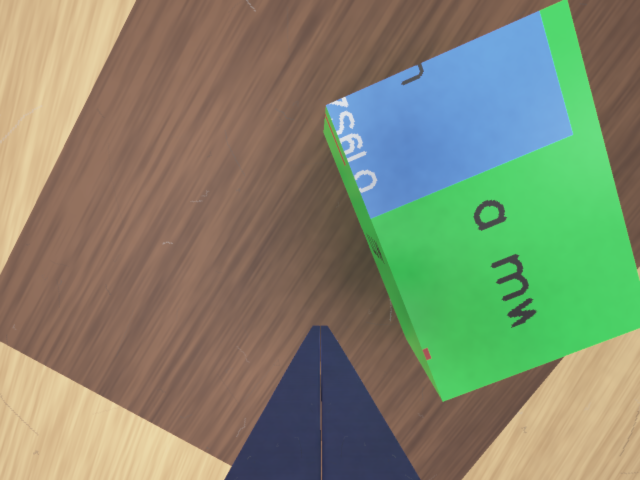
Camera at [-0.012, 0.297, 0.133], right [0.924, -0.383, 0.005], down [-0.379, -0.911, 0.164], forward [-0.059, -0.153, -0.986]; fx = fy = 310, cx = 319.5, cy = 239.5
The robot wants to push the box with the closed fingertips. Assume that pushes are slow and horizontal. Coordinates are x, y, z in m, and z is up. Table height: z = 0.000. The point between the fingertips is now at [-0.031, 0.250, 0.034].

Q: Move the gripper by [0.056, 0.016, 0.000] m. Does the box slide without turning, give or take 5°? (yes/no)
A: yes

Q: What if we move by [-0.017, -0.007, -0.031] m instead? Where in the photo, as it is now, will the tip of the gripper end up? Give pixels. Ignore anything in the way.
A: [290, 333]

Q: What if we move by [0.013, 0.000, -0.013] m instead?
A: [350, 310]
